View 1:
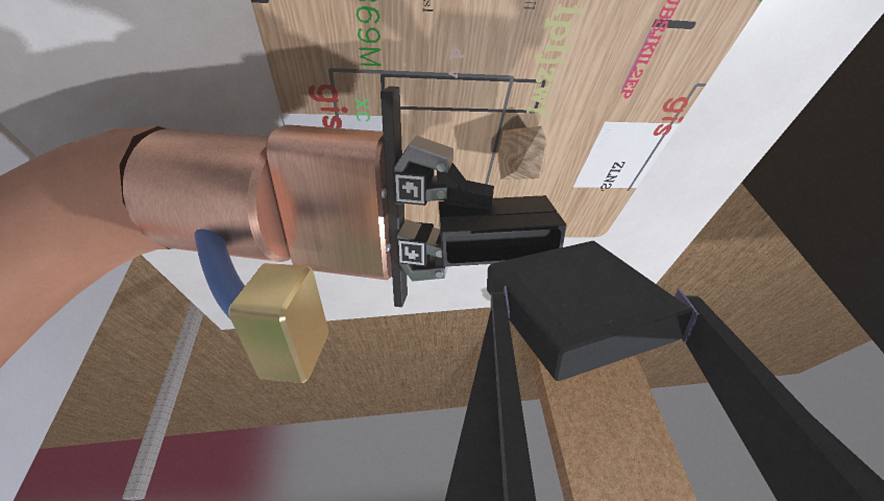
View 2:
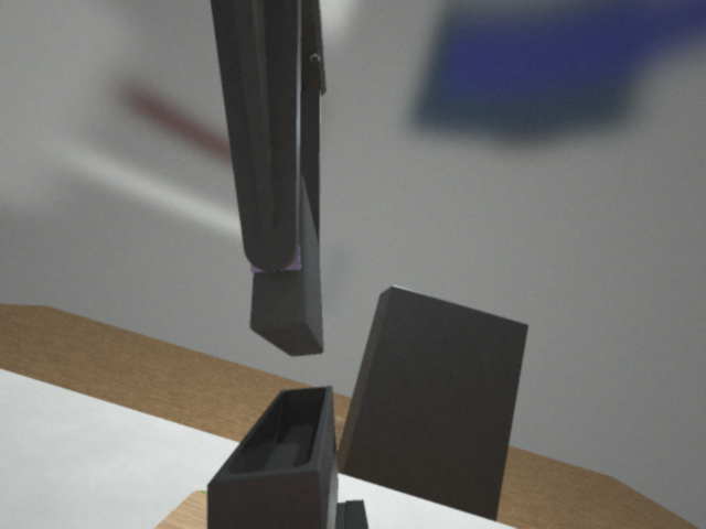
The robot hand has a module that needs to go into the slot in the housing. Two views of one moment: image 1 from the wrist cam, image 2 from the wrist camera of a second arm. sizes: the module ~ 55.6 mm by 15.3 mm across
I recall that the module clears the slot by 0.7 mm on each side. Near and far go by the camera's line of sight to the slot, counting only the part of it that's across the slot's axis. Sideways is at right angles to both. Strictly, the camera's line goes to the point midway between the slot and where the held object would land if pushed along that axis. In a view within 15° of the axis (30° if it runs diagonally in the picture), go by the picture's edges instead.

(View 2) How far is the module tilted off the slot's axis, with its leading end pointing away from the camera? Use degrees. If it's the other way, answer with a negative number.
-16
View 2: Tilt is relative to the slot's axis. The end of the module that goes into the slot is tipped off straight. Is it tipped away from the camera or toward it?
toward
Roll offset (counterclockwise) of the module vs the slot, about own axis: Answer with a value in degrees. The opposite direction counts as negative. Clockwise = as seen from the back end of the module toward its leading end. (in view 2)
0
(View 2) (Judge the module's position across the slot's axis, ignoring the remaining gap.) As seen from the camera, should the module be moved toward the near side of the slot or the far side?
near
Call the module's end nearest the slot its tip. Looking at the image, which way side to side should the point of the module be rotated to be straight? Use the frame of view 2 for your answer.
Right
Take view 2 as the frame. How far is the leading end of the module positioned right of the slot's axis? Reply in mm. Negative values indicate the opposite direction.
1.9
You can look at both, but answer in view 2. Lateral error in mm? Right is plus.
1.9 mm
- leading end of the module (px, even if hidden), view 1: [541, 264]
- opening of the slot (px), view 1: [503, 246]
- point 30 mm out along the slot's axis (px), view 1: [516, 282]
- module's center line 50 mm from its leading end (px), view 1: [620, 338]
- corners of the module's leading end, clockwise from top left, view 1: [488, 264], [593, 240], [588, 265], [487, 290]
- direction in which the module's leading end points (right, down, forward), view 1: [-0.34, -0.48, 0.81]
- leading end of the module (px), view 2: [295, 345]
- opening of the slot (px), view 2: [292, 415]
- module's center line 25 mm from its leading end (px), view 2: [295, 279]
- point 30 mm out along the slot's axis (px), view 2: [288, 312]
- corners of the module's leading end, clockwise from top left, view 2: [251, 330], [302, 325], [322, 354], [291, 356]
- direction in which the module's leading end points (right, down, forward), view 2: [0.09, 0.90, -0.43]
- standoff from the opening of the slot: 18.7 mm
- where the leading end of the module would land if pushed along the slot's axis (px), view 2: [298, 401]
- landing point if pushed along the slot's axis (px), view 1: [531, 243]
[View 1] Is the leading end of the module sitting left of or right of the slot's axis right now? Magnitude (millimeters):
right, 12.9 mm
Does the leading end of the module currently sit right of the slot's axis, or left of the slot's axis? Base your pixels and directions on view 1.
right
